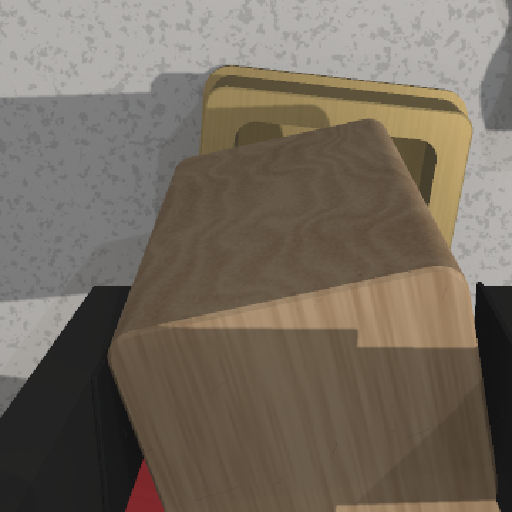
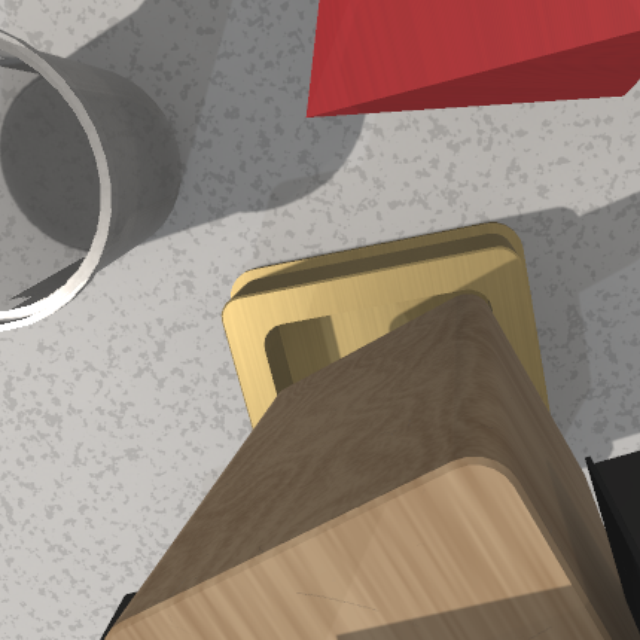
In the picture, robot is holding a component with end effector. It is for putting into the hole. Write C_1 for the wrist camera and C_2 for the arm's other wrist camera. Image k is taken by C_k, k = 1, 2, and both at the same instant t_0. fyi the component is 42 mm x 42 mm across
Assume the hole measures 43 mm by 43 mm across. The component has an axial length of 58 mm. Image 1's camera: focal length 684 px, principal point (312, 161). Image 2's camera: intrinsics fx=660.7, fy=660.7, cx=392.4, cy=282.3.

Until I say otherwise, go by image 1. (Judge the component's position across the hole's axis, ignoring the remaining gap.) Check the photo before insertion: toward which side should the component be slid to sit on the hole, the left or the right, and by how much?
The right, 5.7 mm
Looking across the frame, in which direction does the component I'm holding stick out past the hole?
To the left.
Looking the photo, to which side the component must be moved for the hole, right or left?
Right
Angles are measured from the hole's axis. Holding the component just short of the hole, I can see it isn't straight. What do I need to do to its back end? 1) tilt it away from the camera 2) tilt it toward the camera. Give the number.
2
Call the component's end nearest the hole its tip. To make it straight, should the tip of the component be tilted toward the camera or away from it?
The tip should be tilted 3° away from the camera.
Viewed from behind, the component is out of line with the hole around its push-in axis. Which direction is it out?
Counterclockwise
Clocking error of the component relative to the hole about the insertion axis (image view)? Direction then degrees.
CCW 19 deg
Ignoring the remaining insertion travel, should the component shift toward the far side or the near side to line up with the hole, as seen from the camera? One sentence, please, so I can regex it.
It should shift toward the far side.
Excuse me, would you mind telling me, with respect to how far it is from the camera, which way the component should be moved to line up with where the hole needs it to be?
Farther from the camera
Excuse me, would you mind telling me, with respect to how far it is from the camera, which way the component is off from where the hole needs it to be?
Too near the camera
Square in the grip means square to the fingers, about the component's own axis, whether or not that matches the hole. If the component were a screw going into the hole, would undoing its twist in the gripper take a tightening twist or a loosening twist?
It would take a tightening twist of 12 degrees.
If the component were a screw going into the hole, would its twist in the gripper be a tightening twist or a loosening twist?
It would be a loosening twist of 12 degrees.
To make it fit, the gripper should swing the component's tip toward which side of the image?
Right
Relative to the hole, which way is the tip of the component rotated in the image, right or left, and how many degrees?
Left, 2 degrees
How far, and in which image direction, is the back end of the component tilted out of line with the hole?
2° to the right
